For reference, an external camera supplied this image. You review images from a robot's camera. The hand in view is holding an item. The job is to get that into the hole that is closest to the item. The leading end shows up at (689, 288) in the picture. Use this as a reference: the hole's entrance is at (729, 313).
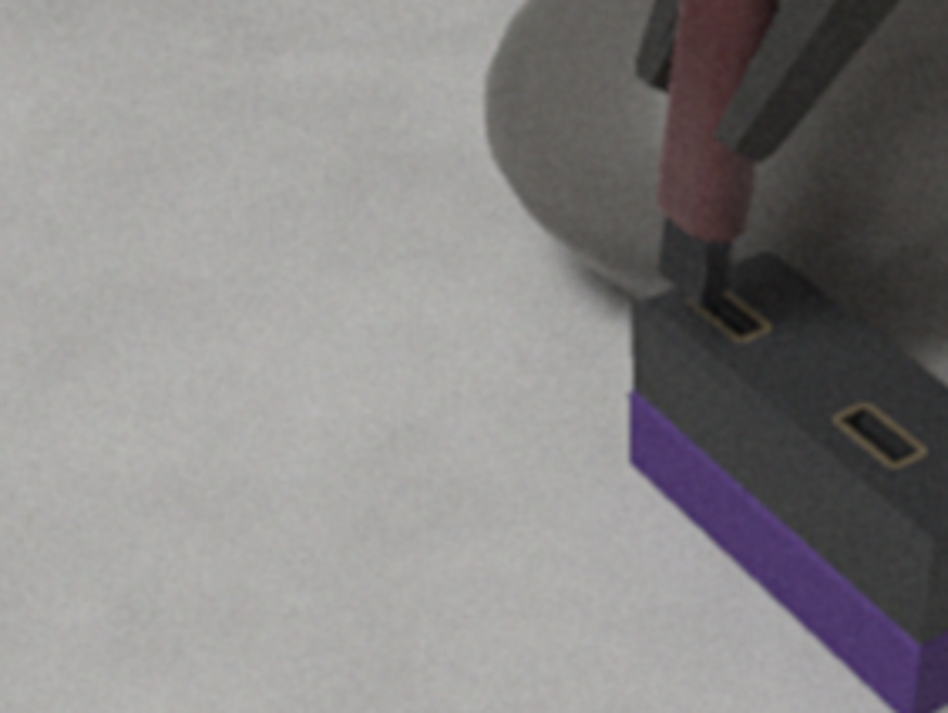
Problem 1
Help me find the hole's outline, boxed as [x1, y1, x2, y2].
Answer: [691, 289, 767, 339]

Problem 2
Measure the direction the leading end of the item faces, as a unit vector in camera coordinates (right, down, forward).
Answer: [-0.15, 0.81, 0.57]

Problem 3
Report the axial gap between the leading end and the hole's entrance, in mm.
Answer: 7.7 mm

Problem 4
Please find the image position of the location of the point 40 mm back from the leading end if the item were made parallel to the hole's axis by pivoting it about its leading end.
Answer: (690, 45)

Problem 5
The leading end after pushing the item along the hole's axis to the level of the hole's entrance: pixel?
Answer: (689, 330)

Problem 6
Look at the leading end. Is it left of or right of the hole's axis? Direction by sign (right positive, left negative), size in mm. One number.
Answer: -6.1

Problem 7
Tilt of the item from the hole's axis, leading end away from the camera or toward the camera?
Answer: toward

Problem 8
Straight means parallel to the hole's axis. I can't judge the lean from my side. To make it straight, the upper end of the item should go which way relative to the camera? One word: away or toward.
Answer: toward

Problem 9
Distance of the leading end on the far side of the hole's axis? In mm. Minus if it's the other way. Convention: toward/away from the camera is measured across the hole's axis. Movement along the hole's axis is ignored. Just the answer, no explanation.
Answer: -4.4

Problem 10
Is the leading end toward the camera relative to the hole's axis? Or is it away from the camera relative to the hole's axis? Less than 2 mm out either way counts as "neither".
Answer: toward
